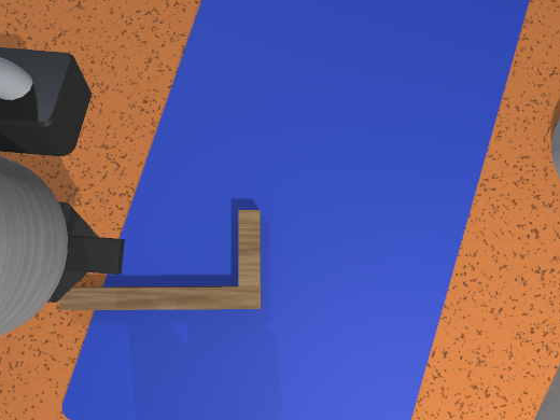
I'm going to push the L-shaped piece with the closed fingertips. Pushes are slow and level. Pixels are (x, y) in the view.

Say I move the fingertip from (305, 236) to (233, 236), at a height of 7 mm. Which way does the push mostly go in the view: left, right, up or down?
left

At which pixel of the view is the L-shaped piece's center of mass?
(186, 283)

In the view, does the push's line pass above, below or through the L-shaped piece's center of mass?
Above it

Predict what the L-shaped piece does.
It slides, and turns counterclockwise by about 10° (seen from above).
